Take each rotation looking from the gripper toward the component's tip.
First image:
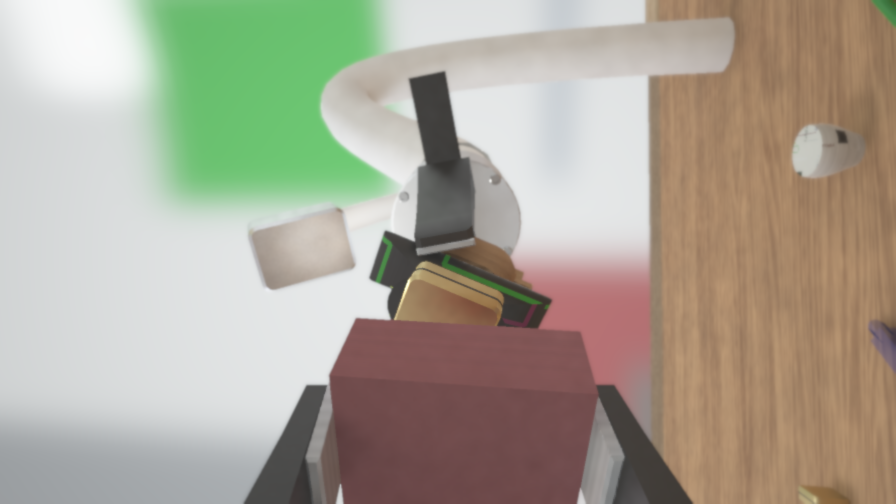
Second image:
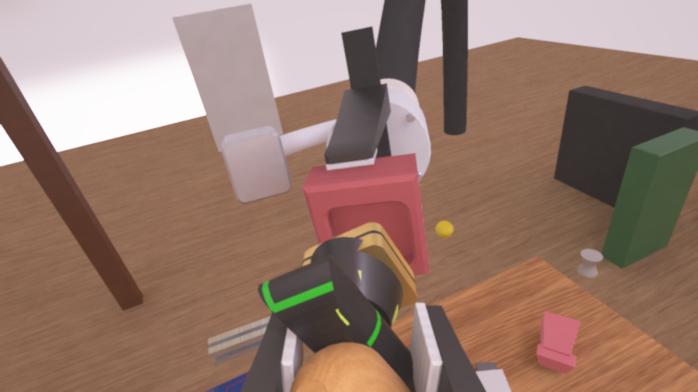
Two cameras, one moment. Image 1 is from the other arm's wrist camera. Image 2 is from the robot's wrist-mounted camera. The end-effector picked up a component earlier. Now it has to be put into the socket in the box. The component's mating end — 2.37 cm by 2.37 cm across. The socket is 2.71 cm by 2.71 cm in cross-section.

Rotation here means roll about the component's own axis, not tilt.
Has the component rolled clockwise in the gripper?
No
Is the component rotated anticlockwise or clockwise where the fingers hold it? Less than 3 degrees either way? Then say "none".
Anticlockwise
